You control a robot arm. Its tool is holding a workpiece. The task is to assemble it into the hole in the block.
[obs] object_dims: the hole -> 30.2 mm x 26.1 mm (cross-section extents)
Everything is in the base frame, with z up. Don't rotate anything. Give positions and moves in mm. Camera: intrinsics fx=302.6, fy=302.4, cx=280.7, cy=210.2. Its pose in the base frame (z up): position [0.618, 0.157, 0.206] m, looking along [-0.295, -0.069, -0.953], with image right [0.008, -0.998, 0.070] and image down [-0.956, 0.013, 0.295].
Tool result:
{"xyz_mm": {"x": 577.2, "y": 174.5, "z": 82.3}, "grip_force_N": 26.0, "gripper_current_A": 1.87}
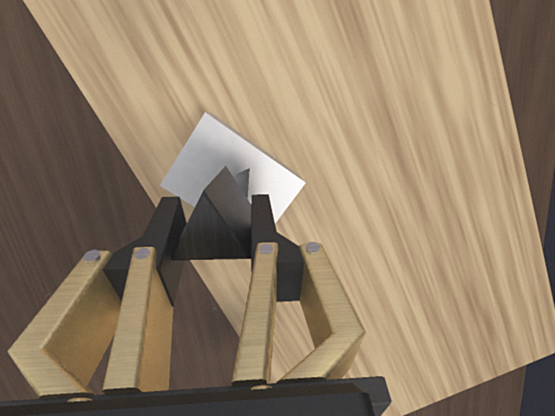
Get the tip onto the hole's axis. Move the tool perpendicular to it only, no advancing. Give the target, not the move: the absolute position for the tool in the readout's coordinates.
{"x": 573.4, "y": 174.5, "z": 82.3}
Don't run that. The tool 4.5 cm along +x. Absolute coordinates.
{"x": 622.2, "y": 174.5, "z": 82.3}
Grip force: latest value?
26.0 N
